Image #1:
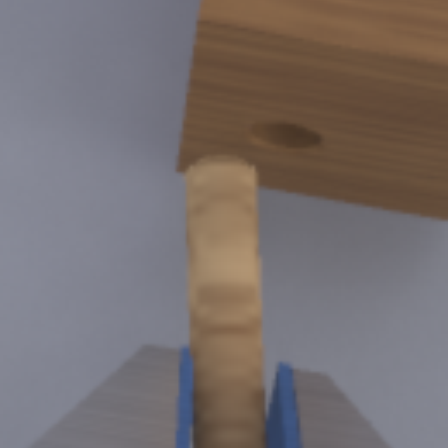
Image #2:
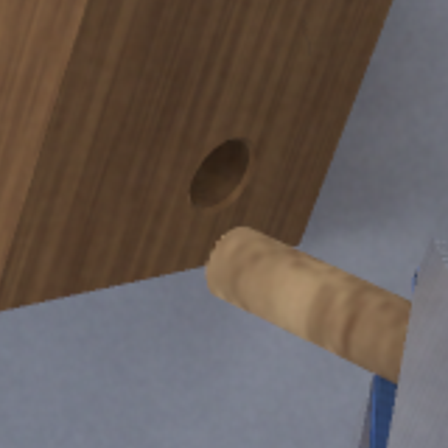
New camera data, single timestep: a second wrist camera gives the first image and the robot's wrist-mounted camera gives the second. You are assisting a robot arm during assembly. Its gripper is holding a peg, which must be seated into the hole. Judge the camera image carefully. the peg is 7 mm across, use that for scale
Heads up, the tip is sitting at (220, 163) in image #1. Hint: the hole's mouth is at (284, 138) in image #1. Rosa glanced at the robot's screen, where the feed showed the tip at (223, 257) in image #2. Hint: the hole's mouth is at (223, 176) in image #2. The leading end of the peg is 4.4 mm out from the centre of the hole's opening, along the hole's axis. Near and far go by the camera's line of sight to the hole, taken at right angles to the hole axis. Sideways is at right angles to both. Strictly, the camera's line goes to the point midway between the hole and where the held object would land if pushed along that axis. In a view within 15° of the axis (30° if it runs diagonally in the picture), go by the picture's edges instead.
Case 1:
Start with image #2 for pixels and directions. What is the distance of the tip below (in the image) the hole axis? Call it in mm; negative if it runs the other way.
+5.9

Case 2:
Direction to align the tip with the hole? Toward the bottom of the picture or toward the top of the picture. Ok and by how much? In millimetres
Up, 5.9 mm

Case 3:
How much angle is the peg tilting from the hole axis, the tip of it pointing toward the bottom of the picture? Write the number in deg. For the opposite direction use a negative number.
+10

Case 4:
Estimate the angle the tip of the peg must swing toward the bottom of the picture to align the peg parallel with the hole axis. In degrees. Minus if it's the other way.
-10

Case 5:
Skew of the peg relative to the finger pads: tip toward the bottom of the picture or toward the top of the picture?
Down
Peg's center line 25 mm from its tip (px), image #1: (228, 416)
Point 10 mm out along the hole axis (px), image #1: (269, 232)
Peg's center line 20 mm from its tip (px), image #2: (395, 338)
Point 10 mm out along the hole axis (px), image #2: (297, 232)
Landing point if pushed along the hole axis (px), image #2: (192, 233)
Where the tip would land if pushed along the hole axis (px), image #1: (227, 122)

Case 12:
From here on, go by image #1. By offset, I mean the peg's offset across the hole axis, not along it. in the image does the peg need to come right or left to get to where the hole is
right

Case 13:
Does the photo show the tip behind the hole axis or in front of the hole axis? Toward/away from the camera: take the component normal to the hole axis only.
In front
